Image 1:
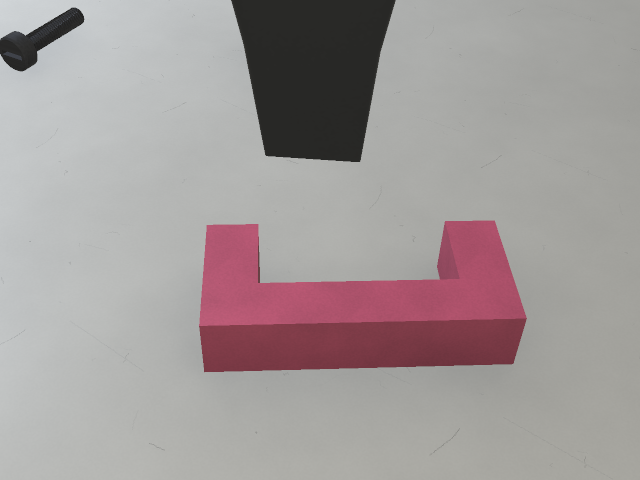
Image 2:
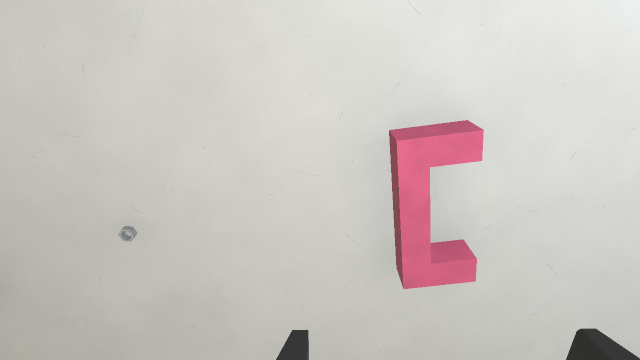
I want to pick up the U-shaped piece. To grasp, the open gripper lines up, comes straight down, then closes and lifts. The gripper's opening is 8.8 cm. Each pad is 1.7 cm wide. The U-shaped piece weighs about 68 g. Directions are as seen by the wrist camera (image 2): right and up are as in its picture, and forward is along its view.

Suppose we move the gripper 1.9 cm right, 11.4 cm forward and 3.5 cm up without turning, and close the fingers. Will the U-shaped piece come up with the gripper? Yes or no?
Yes
